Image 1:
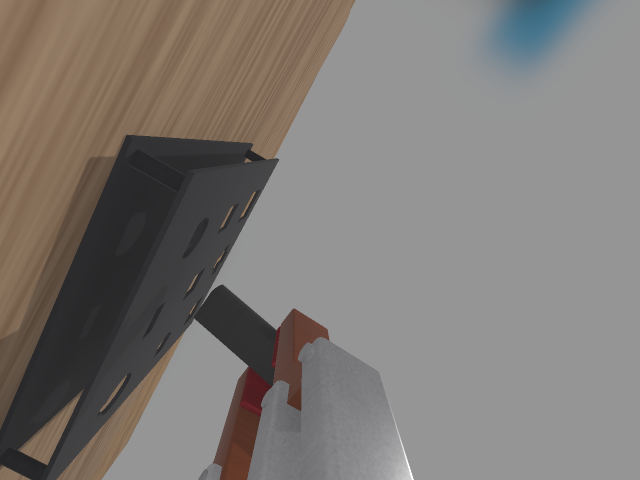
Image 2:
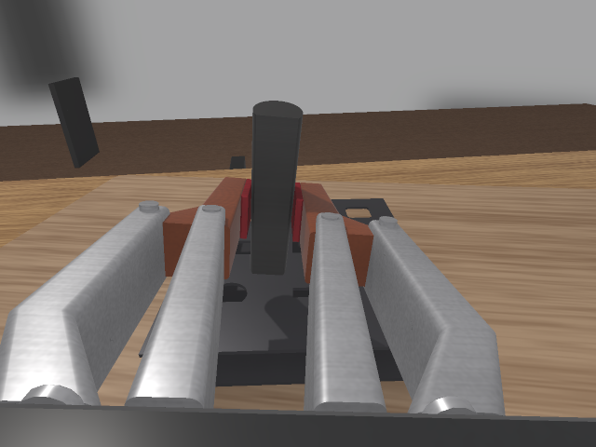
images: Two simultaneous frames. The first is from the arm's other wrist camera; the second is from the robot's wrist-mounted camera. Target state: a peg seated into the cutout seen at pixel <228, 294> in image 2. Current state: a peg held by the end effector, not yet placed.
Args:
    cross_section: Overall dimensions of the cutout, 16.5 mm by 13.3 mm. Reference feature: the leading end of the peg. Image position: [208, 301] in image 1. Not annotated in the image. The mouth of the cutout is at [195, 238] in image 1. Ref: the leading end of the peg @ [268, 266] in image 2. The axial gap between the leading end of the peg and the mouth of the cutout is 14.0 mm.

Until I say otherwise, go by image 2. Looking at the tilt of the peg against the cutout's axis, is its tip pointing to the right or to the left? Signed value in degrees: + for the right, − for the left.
-4

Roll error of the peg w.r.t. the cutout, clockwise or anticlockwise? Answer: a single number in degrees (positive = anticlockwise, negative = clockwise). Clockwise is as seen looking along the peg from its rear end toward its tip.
0

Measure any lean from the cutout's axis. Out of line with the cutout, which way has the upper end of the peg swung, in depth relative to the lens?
Toward the lens

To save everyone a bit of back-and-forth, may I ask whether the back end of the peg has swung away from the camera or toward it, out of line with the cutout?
Toward
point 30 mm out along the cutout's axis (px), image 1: [272, 281]
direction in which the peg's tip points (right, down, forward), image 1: [-0.78, -0.62, 0.12]
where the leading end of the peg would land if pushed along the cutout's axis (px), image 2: [269, 293]
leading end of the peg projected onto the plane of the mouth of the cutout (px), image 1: [173, 281]

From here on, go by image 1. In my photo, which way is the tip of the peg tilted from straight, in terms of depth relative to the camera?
Away from the camera
